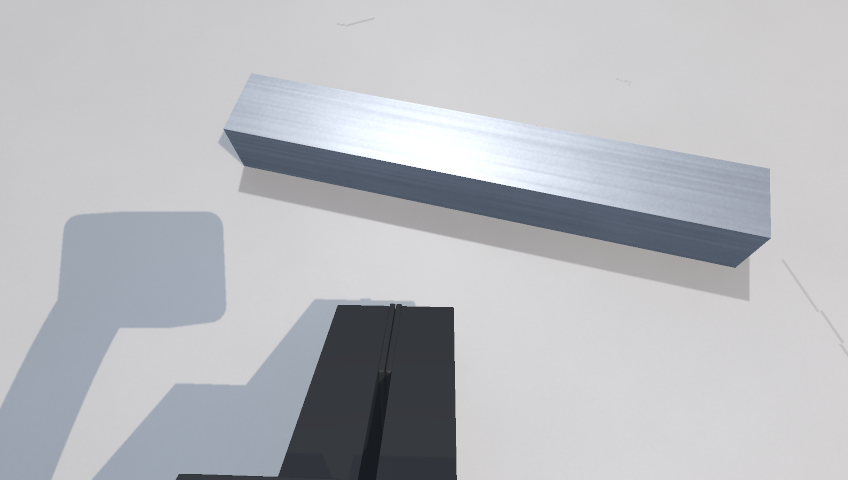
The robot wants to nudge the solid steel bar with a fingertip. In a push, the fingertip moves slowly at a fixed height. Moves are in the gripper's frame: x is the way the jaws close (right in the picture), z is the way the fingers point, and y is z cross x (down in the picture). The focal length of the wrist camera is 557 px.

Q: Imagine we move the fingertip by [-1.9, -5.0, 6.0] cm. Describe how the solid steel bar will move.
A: It slides, and turns clockwise by about 25° (seen from above).
